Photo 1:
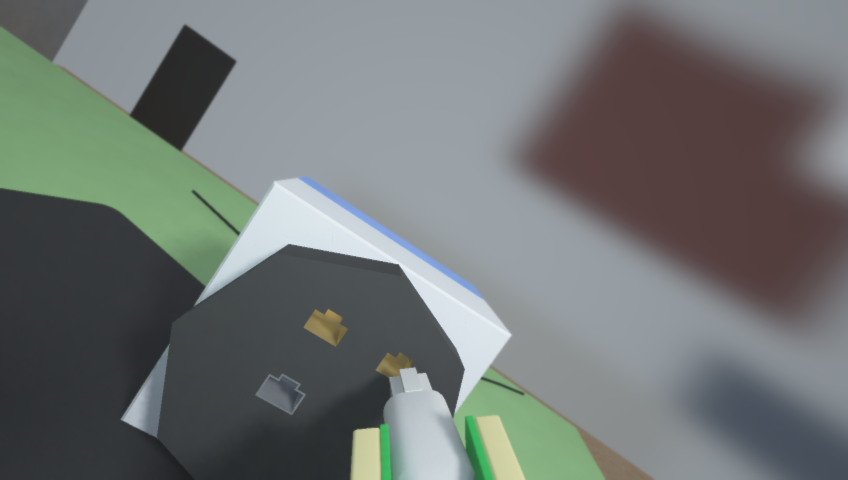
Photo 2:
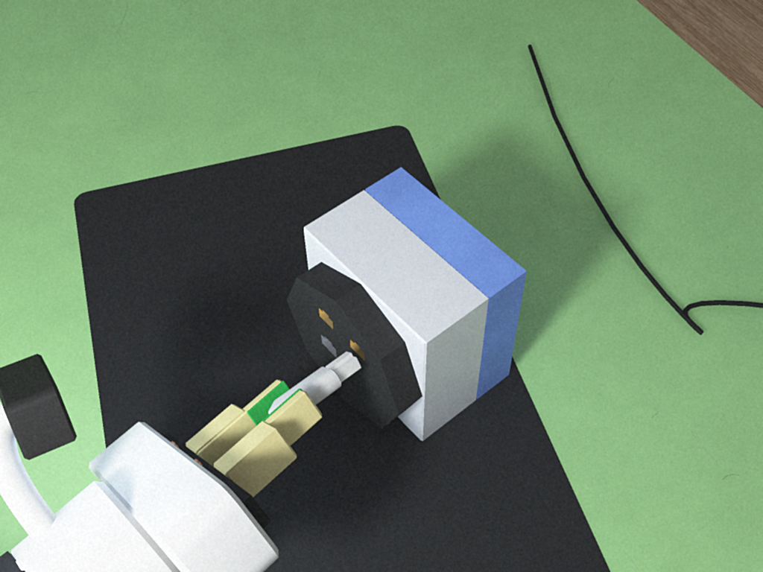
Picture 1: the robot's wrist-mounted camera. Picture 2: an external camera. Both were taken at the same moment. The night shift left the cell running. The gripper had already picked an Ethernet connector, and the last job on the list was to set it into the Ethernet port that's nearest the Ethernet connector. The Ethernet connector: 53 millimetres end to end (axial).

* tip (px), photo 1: (408, 384)
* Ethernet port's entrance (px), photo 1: (396, 370)
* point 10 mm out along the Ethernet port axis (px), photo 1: (398, 385)
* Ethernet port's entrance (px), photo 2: (357, 350)
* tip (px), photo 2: (353, 360)
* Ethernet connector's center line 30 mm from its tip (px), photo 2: (309, 392)
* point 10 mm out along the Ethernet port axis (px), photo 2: (342, 360)
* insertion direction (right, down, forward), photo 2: [0.77, -0.52, 0.38]
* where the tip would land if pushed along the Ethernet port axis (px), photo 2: (361, 354)
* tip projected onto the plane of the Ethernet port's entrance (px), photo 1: (407, 375)

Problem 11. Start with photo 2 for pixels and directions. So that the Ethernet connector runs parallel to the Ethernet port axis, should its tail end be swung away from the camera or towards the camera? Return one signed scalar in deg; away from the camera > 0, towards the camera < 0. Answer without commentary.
4

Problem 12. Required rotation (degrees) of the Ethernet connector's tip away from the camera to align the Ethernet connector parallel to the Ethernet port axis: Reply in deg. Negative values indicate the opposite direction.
-4

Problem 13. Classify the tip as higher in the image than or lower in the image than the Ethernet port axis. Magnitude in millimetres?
lower, 3 mm

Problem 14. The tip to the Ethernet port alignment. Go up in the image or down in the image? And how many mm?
up, 3 mm

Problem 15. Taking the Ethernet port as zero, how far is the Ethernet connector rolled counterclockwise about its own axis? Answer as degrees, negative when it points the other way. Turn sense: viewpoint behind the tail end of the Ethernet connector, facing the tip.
37

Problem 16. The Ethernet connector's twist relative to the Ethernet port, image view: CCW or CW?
CCW

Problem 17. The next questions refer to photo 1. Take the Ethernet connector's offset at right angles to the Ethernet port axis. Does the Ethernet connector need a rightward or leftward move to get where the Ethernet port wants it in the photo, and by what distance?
Leftward, 3 mm
